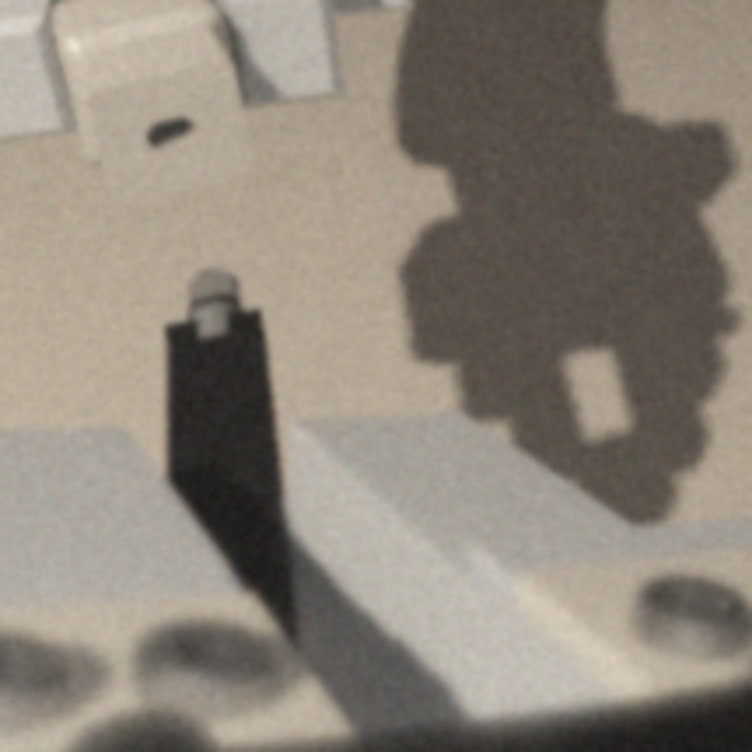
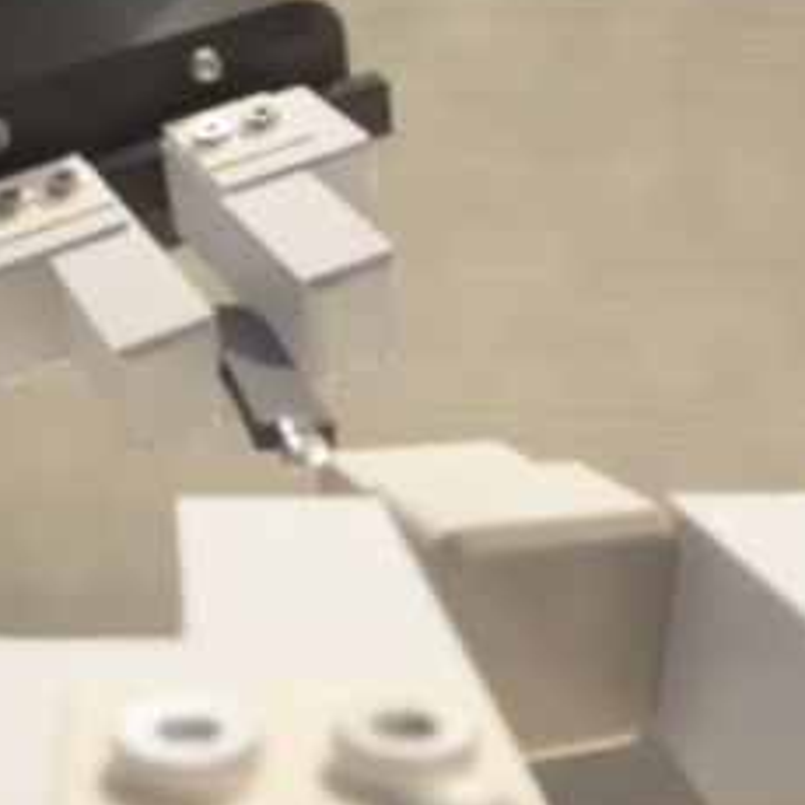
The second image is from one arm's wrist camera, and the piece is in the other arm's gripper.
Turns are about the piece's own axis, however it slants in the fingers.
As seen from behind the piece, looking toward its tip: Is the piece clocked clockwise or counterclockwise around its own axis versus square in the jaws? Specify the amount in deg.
18° counterclockwise
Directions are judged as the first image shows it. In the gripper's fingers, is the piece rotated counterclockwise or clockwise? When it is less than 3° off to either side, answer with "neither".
Counterclockwise
